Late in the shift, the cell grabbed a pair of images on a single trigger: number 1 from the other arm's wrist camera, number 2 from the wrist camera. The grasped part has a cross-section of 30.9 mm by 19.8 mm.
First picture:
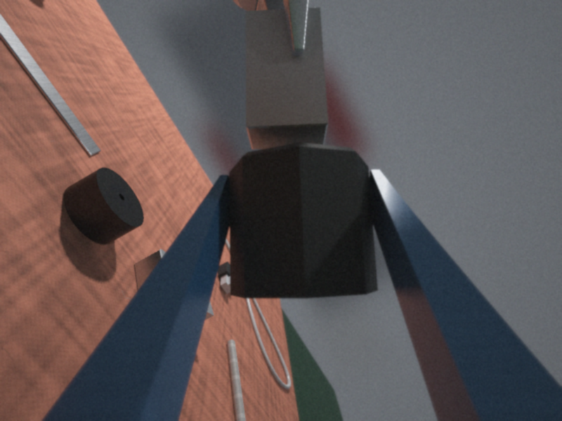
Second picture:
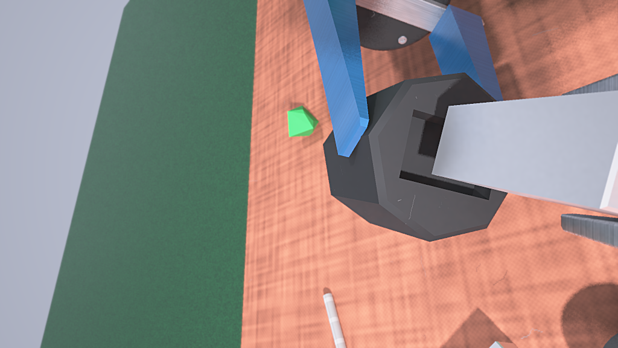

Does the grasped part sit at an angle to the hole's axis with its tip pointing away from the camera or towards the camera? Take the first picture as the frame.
Towards
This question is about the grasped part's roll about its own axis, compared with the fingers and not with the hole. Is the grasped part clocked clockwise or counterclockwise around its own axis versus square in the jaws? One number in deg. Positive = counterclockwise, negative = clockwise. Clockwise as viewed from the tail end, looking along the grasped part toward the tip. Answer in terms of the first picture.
-13.6
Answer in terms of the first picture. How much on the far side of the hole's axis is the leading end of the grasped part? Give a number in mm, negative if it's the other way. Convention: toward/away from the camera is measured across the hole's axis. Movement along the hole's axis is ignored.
-2
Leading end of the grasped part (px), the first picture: [287, 138]
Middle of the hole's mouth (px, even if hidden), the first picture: [297, 164]
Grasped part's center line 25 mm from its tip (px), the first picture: [285, 83]
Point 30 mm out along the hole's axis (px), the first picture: [294, 94]
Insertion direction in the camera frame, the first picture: [0.03, 0.99, -0.16]
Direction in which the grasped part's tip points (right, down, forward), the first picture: [0.03, 0.97, -0.26]
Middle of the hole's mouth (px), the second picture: [452, 155]
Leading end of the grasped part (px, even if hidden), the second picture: [484, 152]
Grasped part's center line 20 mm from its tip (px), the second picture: [535, 156]
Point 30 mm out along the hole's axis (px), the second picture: [523, 152]
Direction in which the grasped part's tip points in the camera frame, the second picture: [-0.23, -0.11, 0.97]
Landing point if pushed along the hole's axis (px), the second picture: [462, 153]
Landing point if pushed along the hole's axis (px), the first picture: [288, 163]
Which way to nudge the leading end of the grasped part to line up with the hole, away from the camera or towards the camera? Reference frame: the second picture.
Towards
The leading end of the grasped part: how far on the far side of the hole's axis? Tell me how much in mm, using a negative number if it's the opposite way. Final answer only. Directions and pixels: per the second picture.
4
